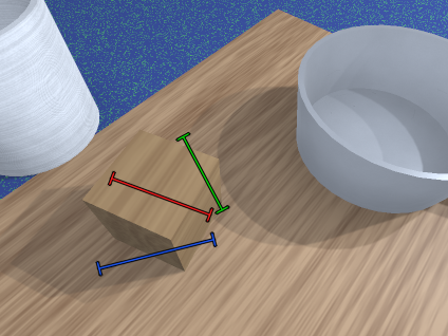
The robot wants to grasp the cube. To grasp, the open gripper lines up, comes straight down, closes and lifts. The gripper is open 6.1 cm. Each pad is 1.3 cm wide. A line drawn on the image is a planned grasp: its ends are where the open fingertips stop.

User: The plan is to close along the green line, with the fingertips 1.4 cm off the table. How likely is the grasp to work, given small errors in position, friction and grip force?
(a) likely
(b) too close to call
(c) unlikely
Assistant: c
